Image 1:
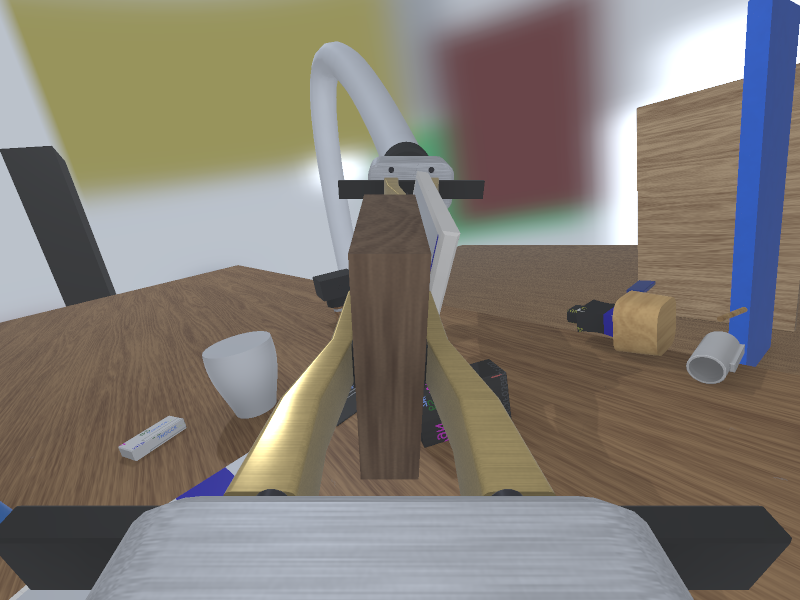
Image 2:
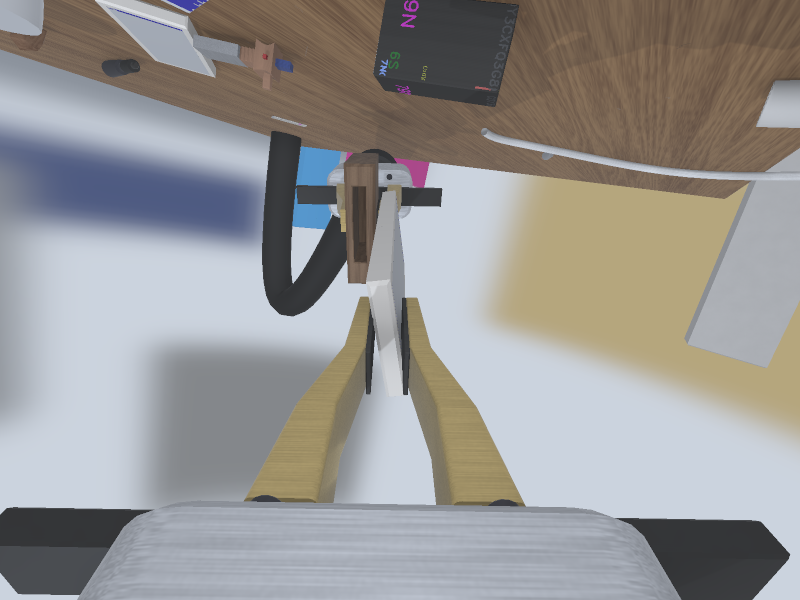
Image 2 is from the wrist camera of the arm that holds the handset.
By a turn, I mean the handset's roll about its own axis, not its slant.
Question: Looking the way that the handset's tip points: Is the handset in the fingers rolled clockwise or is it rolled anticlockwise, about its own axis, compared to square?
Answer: anticlockwise
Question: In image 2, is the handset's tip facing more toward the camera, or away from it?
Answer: away
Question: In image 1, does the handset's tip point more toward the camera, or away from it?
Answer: toward
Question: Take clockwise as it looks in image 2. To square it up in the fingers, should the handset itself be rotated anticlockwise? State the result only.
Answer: no
